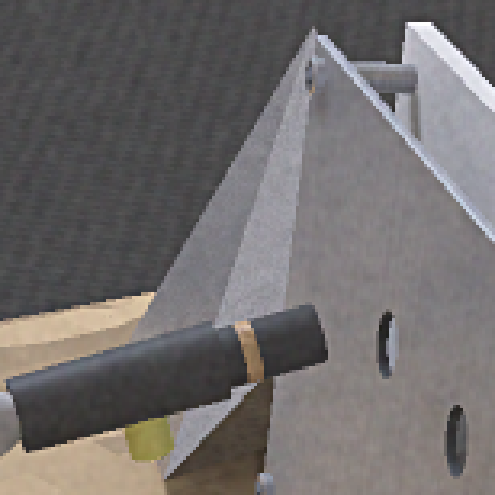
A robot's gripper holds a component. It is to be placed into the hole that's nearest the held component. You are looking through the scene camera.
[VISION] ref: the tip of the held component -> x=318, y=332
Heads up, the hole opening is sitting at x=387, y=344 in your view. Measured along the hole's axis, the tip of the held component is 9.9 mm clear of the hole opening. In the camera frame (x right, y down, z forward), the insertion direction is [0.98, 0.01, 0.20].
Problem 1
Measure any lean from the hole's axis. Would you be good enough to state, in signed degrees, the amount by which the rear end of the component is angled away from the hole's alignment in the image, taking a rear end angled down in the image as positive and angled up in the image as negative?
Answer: +16°
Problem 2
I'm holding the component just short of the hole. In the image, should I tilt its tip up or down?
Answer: Down
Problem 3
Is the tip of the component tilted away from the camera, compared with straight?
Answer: No
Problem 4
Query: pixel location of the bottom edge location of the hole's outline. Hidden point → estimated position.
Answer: x=386, y=376
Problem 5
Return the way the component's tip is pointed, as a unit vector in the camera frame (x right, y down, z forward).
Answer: [0.96, -0.27, 0.07]
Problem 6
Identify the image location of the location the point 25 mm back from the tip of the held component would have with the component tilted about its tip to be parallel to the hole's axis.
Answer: x=162, y=329
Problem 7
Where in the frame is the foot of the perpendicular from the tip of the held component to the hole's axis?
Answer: x=325, y=343
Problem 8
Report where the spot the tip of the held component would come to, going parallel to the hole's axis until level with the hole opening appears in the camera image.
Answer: x=380, y=333
